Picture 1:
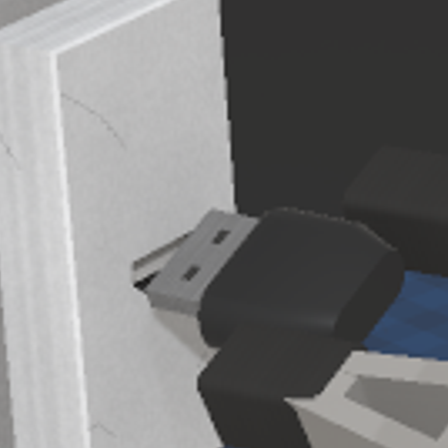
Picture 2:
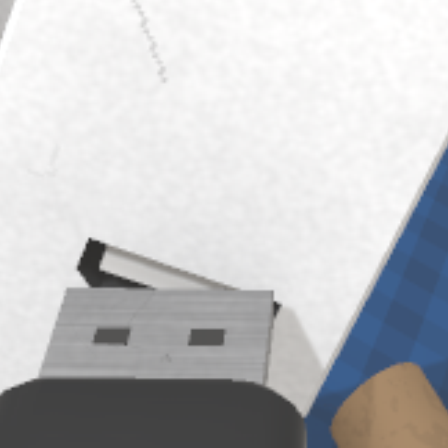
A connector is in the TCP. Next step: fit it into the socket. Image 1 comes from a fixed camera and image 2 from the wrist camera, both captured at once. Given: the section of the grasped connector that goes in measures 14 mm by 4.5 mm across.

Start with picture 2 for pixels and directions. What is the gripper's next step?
Swing the connector's back end 2 degrees nearer to the camera, pivoting on its leading end. Twist it 22 degrees clockwise, as seen from its back end. Then push it straight in.
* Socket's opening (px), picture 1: (172, 260)
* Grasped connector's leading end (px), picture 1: (181, 262)
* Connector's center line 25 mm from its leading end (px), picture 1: (357, 301)
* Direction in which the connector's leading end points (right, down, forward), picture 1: [-0.88, -0.10, 0.46]
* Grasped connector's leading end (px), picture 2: (172, 311)
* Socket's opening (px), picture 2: (175, 295)
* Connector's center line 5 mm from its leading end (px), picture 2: (159, 371)
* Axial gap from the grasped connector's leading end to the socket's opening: 1 mm
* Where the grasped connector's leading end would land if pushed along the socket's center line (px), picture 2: (176, 296)
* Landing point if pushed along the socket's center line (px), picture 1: (172, 260)
